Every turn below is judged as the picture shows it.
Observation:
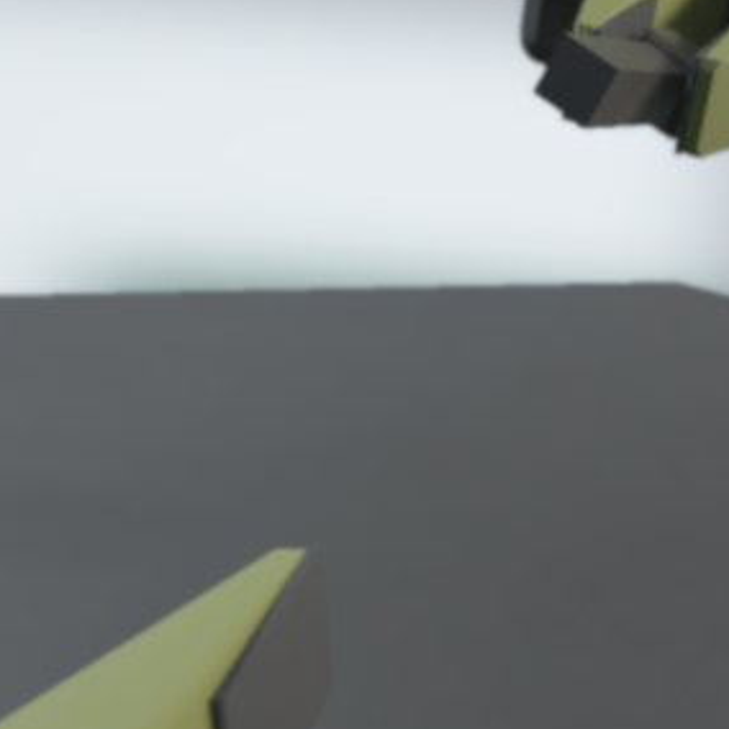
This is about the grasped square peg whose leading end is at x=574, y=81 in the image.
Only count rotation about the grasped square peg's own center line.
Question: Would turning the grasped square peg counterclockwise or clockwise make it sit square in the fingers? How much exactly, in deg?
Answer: Counterclockwise, 18°
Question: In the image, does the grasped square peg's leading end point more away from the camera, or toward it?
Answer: Toward
